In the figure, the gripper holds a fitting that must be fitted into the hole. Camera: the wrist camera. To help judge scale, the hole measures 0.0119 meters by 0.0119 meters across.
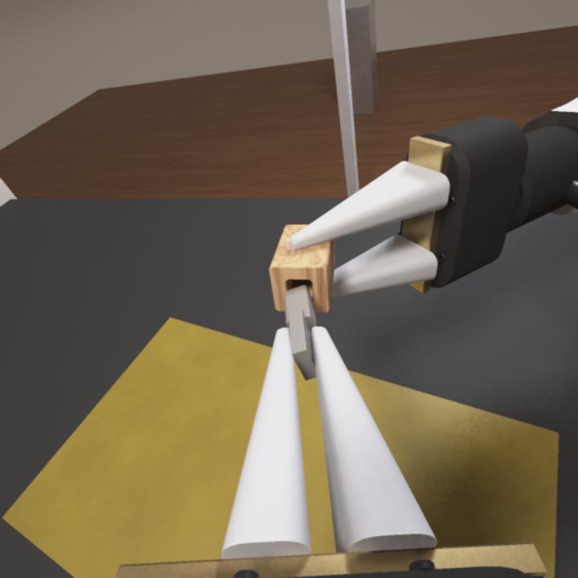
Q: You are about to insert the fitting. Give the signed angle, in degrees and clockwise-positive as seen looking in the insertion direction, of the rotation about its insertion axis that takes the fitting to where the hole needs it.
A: +15°
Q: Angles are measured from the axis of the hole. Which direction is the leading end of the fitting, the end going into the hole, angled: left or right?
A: left
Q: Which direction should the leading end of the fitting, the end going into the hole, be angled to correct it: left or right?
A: right
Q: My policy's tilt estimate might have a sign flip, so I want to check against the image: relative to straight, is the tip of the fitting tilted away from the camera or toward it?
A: The tip is tilted away from the camera.
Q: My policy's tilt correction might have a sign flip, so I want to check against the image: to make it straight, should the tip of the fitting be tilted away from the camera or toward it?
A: The tip should be tilted toward the camera.
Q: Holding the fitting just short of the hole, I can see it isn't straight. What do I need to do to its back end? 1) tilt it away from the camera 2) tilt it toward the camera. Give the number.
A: 1
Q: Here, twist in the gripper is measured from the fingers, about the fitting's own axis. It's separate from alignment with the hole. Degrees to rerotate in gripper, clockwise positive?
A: +21°
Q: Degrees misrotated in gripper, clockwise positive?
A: -21°
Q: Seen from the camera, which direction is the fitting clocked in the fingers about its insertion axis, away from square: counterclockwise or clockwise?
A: counterclockwise
